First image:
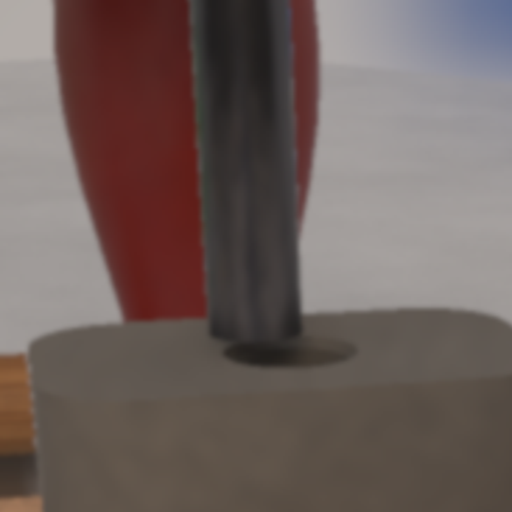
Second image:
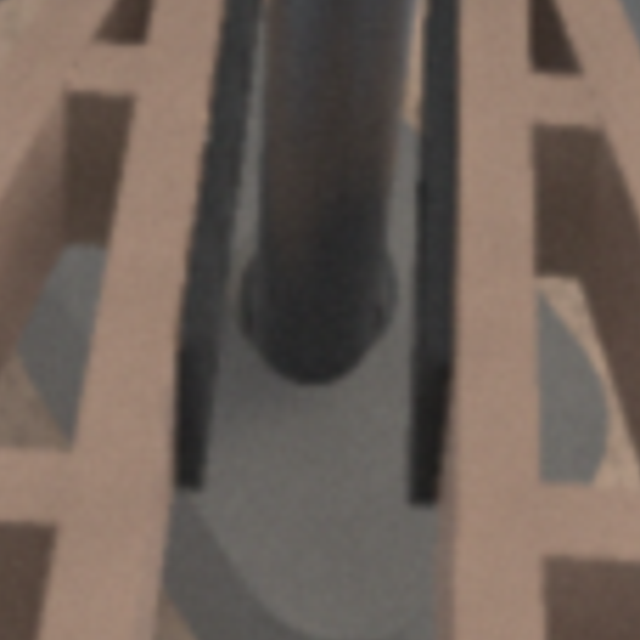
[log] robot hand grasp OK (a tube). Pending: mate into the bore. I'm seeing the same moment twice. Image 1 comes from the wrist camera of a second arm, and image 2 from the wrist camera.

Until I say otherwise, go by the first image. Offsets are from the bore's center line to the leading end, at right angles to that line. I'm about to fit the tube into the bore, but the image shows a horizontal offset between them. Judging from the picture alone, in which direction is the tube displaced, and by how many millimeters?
Left, 2.7 mm.

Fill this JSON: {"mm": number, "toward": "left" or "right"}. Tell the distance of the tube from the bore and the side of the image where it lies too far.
{"mm": 2.7, "toward": "left"}

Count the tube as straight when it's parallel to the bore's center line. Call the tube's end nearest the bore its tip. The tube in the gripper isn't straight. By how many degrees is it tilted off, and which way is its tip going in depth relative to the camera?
2.1°, tip toward the camera

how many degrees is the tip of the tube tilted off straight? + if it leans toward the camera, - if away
+2.1°

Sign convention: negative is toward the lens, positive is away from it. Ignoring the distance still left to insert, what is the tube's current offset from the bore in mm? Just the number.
1.4
